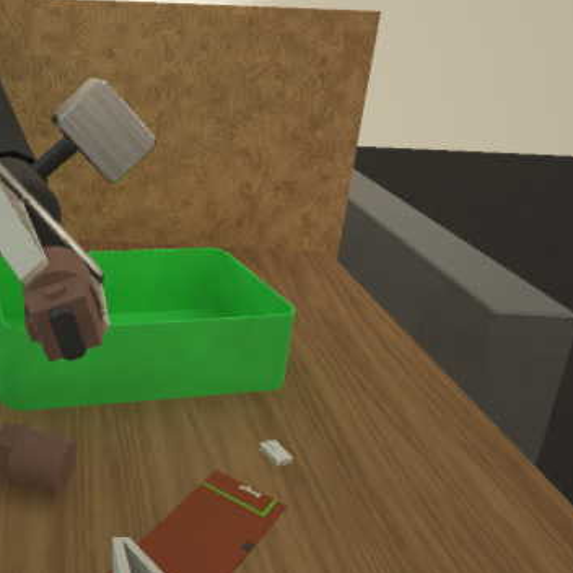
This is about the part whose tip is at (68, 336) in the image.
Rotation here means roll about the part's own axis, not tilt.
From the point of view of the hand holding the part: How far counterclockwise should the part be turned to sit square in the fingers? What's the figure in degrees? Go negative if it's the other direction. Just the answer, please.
-22.5
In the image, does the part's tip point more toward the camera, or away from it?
Toward
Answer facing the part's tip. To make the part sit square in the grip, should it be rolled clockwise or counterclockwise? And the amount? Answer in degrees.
Counterclockwise, 22.5°
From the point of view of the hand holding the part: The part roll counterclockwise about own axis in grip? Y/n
Yes
